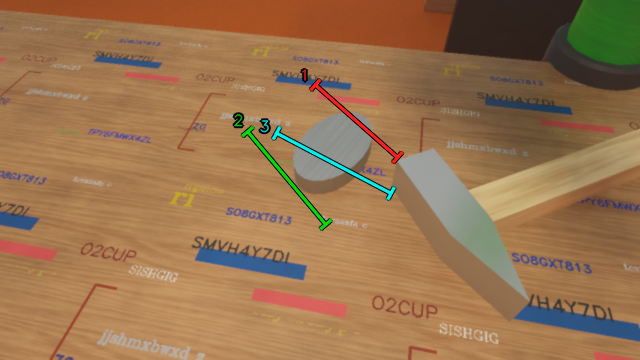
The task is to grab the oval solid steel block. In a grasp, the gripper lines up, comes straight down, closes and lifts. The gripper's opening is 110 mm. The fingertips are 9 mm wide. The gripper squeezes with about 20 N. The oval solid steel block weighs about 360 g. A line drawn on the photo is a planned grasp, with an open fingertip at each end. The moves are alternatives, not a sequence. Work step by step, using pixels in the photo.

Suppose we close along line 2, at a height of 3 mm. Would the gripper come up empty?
Open fingertips: (247, 131) and (325, 224)
Way in: clear.
The fingers overlap it by 12 mm from their tips.
They only catch its edge, so the first finger pushes it aside.
Answer: Yes

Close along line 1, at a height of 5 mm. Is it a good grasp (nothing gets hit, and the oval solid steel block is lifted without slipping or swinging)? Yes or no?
Open fingertips: (315, 84) and (397, 157)
Way in: clear.
The fingers overlap it by 11 mm from their tips.
They only catch its edge, so the first finger pushes it aside.
Answer: No
